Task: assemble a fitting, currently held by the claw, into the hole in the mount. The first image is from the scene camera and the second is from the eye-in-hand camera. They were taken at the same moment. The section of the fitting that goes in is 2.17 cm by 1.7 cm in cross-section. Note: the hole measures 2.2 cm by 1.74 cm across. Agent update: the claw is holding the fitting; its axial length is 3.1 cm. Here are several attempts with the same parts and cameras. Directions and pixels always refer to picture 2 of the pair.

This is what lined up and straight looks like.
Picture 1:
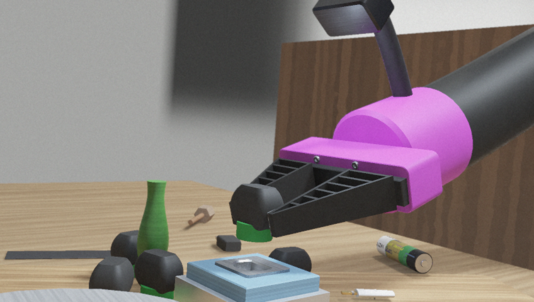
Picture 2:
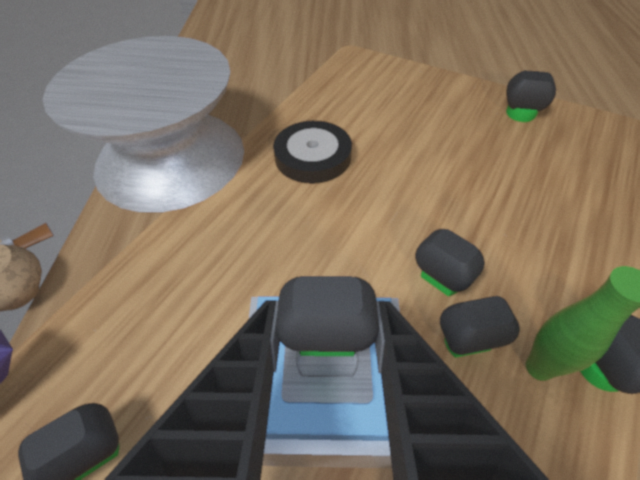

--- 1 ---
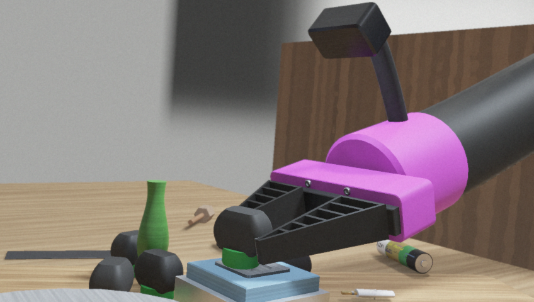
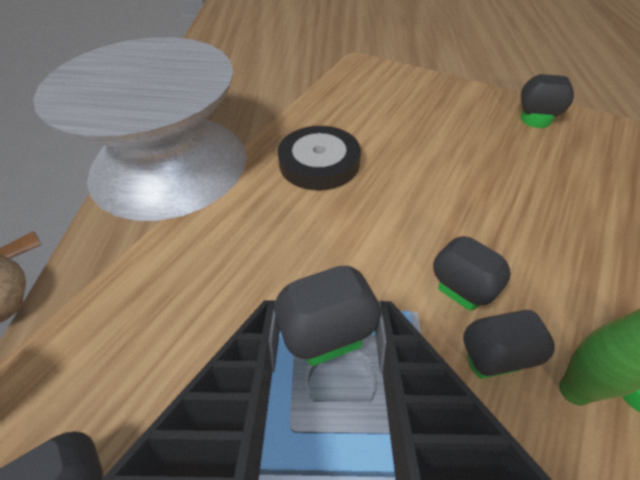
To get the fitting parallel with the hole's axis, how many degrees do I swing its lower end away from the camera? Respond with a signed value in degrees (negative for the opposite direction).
3.2

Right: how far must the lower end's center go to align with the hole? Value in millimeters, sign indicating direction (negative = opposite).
4

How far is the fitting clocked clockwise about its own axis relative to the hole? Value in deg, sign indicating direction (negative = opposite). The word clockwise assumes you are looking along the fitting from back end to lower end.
-21.3

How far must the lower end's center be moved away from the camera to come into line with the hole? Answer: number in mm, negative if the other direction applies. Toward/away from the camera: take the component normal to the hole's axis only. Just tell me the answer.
-11

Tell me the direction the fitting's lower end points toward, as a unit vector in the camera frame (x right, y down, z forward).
[0.08, 0.69, 0.72]

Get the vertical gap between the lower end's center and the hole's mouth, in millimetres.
3 mm

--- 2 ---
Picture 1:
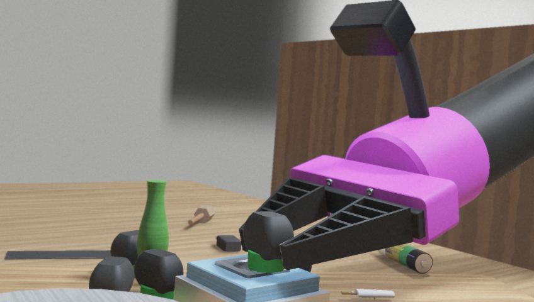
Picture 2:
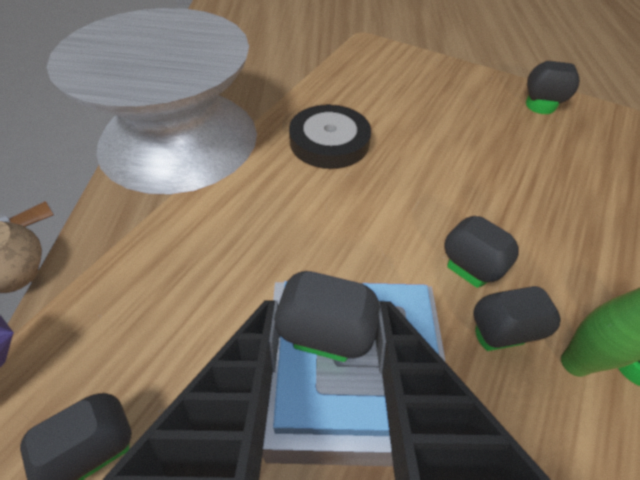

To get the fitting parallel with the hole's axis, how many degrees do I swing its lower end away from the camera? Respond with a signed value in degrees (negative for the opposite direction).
0.5

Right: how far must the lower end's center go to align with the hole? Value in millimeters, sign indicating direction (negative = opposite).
14

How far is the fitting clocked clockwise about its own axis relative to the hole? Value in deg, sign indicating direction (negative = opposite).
12.9

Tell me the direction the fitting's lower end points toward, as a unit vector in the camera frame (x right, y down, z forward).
[-0.06, 0.62, 0.79]

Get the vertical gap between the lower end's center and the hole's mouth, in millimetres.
2 mm

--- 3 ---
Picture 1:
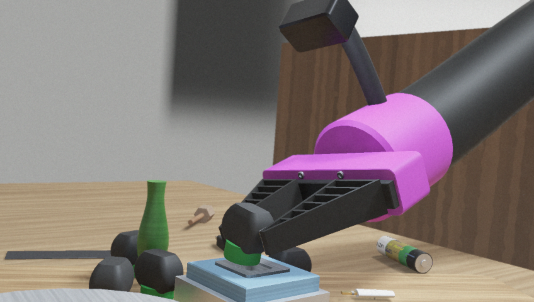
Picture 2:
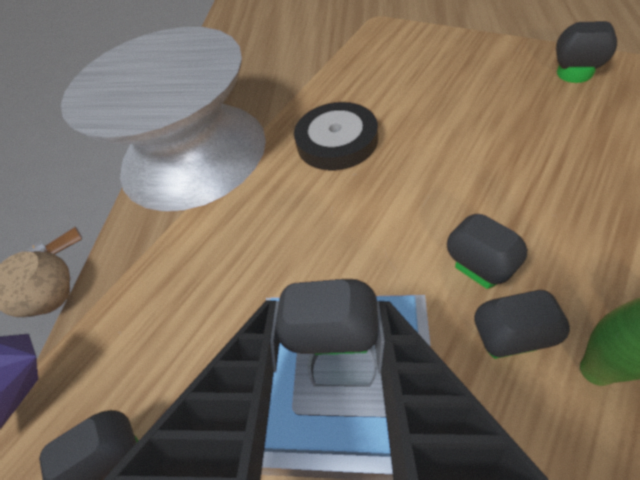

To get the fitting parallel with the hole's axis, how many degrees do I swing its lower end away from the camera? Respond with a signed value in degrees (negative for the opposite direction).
-0.5

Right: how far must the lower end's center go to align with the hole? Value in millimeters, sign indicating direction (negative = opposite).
-2

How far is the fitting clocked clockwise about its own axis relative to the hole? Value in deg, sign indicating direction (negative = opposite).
0.7

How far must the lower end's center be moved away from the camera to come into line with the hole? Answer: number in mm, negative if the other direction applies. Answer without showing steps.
-8

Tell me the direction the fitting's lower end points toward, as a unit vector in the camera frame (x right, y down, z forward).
[0.29, 0.53, 0.80]

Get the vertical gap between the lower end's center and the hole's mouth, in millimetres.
4 mm

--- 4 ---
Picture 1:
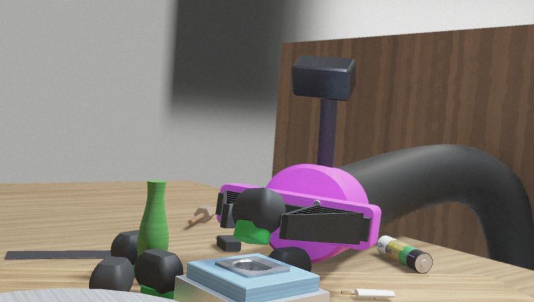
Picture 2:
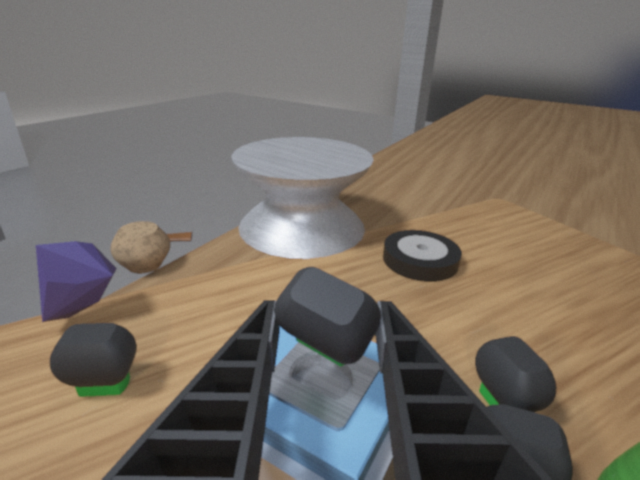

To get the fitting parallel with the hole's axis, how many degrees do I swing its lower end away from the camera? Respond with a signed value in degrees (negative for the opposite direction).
-23.5

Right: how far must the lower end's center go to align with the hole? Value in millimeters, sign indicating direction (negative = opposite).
-1

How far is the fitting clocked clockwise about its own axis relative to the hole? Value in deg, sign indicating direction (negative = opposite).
0.5

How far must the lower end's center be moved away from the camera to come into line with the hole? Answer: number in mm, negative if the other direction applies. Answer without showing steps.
-2

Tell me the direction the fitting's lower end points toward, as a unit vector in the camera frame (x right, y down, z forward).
[0.02, 0.62, 0.79]

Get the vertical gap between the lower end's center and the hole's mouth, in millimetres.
14 mm
